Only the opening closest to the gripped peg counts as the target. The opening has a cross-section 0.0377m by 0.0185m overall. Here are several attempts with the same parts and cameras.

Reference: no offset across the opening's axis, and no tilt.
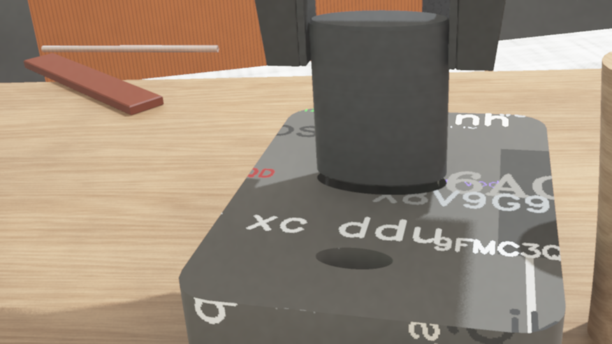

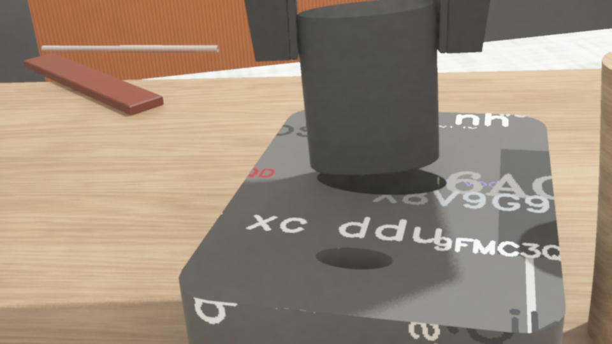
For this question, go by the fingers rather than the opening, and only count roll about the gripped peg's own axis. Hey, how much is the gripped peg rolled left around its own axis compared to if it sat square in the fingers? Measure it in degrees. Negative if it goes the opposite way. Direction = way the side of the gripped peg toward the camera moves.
0
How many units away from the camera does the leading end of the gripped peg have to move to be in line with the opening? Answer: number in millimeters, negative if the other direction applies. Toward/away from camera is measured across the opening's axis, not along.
-2.4
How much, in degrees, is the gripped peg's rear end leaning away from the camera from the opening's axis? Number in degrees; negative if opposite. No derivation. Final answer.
0
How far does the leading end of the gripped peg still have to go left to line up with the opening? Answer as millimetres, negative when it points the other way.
-1.7
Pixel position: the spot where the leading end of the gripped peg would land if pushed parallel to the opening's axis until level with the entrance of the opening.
[374, 175]
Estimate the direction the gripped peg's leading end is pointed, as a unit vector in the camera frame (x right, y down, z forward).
[0.09, 0.90, 0.42]
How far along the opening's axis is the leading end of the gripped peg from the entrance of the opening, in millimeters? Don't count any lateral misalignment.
4.2 mm
